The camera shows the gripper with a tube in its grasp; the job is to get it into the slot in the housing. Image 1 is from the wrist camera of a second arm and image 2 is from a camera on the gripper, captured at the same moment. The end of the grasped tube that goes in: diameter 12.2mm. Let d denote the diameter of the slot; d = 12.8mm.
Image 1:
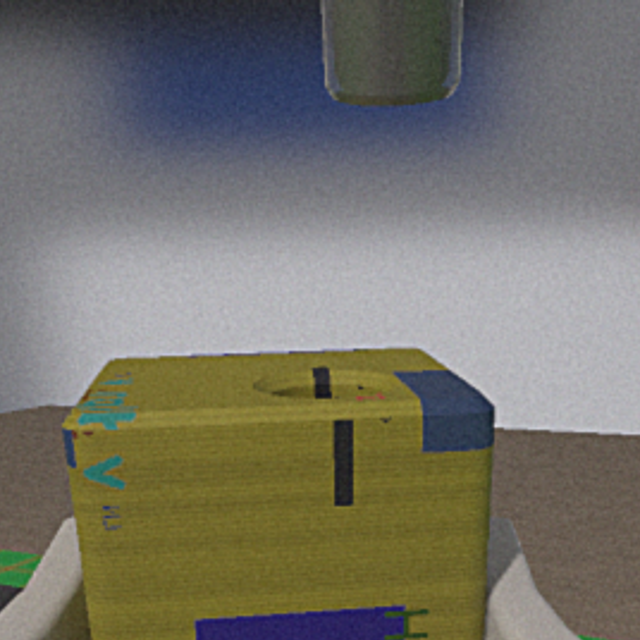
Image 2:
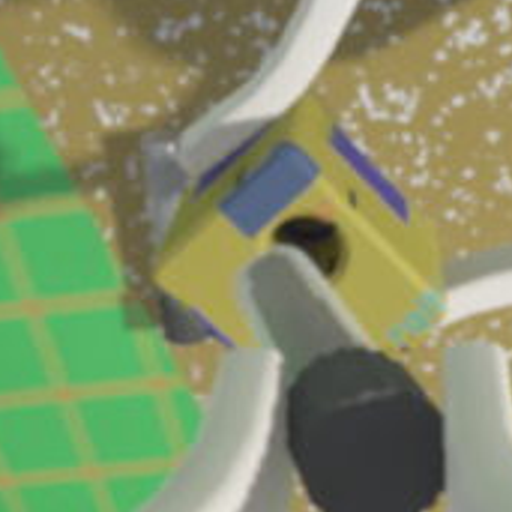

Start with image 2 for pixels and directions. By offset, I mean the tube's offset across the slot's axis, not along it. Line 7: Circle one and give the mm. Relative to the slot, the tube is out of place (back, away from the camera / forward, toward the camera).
Forward, toward the camera, 5.7 mm
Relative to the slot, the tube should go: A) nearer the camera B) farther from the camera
B
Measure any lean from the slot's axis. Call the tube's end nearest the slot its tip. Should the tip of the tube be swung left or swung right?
It should be swung right.
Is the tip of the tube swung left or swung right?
It's swung left.
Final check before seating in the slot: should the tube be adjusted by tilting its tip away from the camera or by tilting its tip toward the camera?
It should be adjusted by tilting its tip 10.0° toward the camera.
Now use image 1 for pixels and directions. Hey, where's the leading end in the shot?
(392,93)
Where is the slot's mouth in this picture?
(327,383)
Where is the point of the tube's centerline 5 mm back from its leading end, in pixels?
(392,29)
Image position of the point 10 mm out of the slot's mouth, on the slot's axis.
(325,282)
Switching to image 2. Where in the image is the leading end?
(276,284)
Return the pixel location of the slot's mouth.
(303,254)
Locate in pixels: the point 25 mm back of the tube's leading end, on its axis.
(308,339)
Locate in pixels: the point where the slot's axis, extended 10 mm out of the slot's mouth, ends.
(300,278)
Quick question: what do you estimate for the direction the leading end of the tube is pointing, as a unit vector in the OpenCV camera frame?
[-0.26, -0.38, 0.89]
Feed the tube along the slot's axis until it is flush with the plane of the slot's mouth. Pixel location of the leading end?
(287,218)
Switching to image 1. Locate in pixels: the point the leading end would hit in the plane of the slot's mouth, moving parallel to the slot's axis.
(390,384)
